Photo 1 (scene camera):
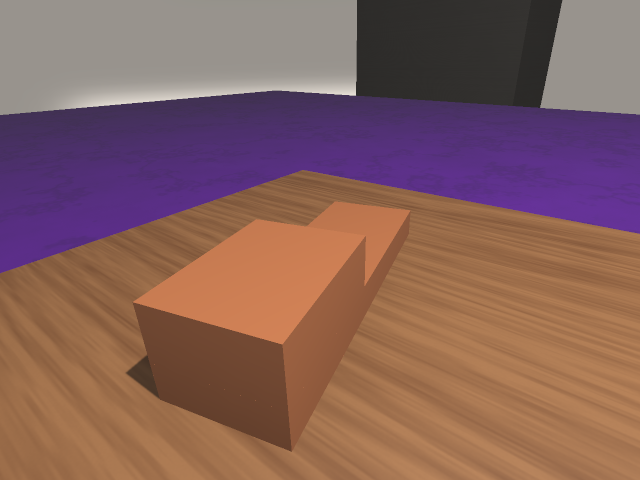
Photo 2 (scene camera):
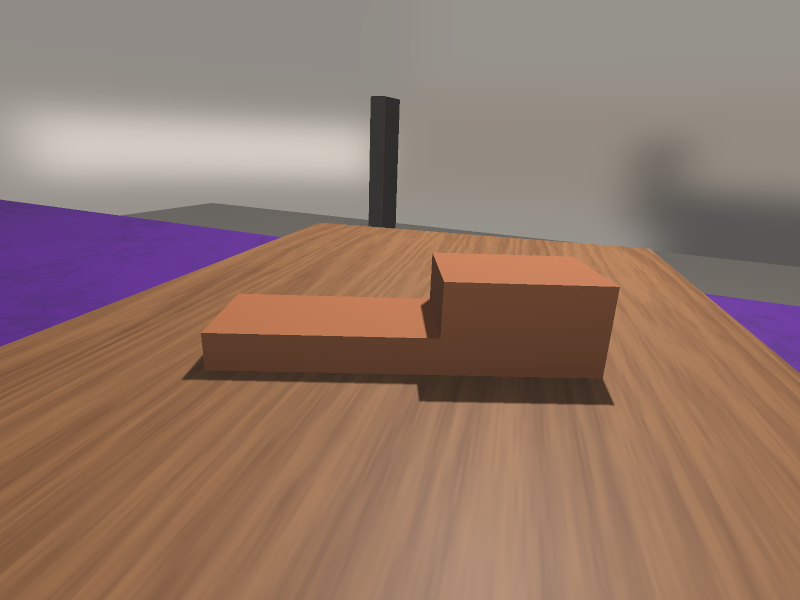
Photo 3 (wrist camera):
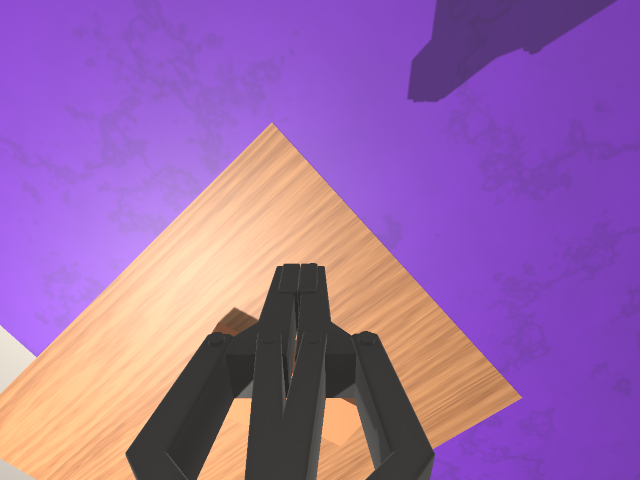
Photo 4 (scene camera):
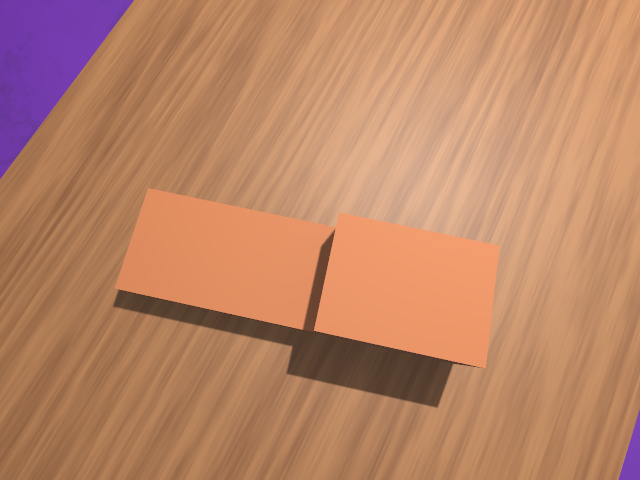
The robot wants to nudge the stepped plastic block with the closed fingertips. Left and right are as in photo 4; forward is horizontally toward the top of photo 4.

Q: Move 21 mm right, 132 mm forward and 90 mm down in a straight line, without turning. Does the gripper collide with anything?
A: Yes.
